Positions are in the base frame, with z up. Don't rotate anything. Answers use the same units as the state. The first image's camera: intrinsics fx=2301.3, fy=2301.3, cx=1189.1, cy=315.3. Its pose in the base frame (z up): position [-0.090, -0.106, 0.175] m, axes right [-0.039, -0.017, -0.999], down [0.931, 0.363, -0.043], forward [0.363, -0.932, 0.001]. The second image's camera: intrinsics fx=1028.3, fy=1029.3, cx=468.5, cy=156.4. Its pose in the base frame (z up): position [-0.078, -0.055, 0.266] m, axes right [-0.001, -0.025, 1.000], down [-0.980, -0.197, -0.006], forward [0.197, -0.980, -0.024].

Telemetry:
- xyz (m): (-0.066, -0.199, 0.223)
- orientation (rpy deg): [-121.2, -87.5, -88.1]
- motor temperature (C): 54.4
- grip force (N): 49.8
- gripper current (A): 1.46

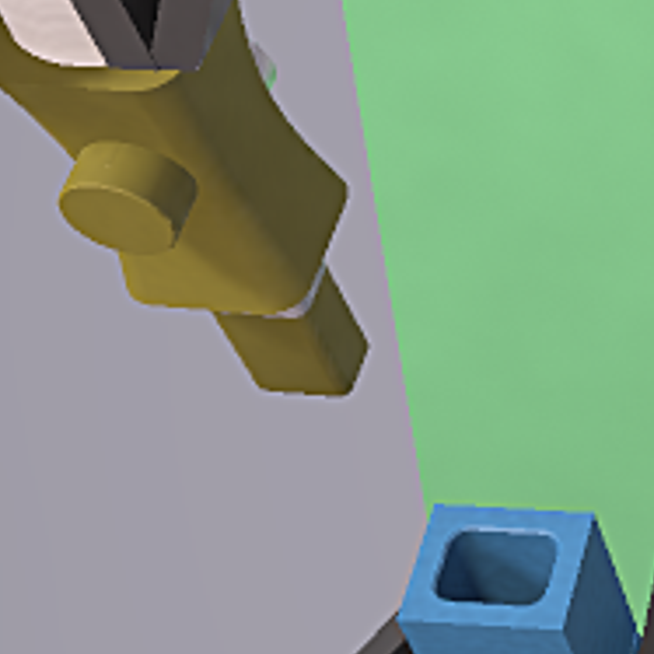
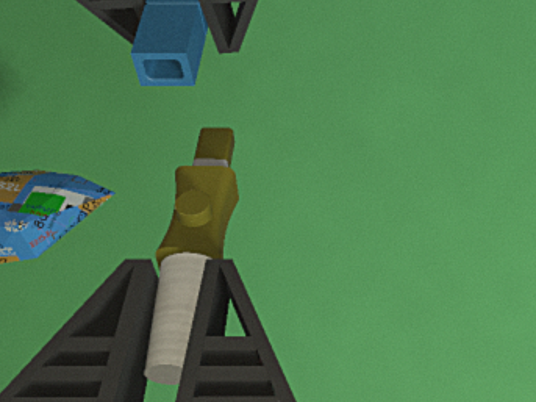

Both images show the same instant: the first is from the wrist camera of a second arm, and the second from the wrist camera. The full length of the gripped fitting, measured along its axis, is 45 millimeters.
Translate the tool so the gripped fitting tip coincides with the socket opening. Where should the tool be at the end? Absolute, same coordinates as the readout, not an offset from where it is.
(-0.055, -0.198, 0.214)
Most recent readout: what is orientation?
[-121.2, -87.5, -88.1]
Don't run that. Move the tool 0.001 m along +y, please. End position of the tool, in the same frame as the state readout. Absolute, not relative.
(-0.066, -0.198, 0.223)
